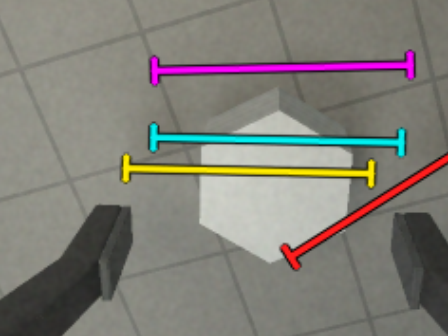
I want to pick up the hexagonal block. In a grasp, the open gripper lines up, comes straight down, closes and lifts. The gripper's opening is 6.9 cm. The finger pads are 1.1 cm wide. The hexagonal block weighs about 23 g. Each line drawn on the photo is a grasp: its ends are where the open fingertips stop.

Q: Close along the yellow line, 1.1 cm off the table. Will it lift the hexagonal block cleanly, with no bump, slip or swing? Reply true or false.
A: true
